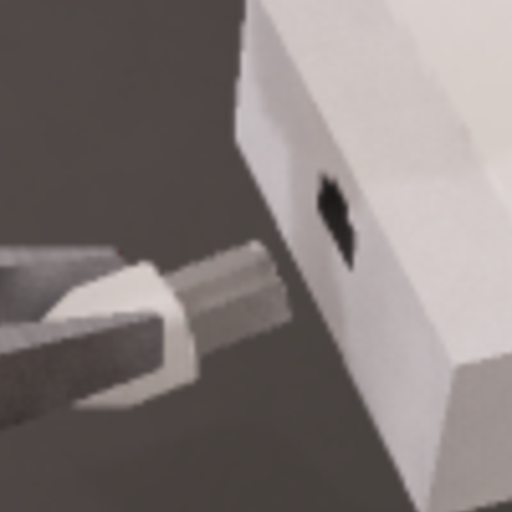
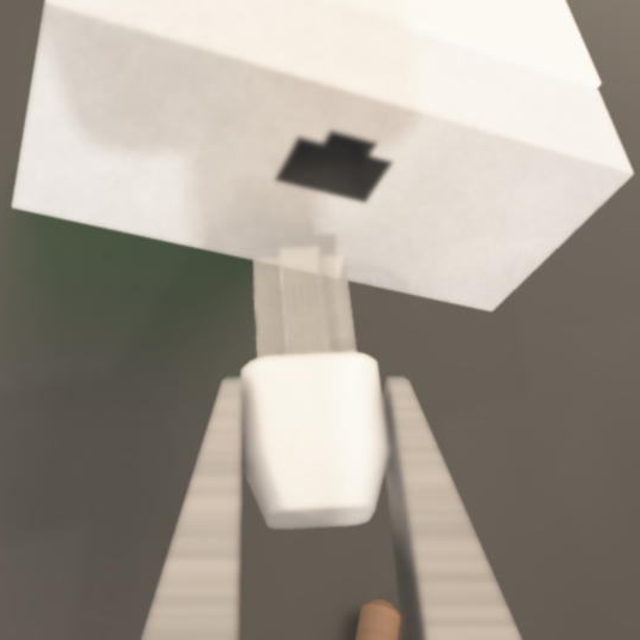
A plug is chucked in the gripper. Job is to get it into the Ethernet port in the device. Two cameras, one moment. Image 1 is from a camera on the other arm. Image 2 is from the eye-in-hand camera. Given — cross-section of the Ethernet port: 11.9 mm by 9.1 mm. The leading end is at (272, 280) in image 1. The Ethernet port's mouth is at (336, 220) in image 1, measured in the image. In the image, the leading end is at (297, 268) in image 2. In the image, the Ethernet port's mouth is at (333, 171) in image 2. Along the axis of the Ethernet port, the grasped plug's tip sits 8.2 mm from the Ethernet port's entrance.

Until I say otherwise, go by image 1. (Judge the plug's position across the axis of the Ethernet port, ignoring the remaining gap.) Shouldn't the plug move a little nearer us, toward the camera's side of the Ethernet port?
Yes
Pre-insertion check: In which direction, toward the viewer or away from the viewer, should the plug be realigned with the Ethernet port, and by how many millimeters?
Toward the viewer, 8.8 mm
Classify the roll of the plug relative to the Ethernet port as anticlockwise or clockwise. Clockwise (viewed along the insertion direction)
anticlockwise
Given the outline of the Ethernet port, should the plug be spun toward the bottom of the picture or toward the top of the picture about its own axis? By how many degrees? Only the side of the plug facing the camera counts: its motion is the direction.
down, 20°
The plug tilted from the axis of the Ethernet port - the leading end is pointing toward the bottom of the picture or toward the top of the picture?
up
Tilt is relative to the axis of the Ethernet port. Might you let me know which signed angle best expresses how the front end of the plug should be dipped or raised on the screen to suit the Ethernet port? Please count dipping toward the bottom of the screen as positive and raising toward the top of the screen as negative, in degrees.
+8°
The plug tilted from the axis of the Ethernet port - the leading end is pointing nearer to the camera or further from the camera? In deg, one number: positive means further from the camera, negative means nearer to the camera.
-2
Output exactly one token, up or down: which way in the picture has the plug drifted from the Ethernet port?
down
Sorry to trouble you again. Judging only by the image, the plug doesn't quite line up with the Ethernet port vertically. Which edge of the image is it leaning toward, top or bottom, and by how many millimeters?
Bottom, 6.0 mm
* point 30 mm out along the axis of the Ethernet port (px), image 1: (126, 267)
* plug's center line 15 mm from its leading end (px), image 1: (173, 318)
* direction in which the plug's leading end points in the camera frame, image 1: [0.91, -0.34, 0.24]
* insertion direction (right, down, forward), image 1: [0.94, -0.19, 0.27]
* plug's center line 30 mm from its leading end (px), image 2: (318, 498)
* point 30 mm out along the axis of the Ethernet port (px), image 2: (353, 374)
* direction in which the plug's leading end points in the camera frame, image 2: [-0.05, -0.87, 0.48]
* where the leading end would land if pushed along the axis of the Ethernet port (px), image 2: (294, 222)
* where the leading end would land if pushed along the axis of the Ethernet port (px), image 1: (327, 267)
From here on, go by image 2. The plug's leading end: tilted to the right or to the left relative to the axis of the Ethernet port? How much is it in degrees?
left, 1°
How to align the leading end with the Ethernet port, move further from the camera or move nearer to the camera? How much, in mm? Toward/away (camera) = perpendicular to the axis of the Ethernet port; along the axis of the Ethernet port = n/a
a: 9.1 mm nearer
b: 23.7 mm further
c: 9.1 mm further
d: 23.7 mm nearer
a
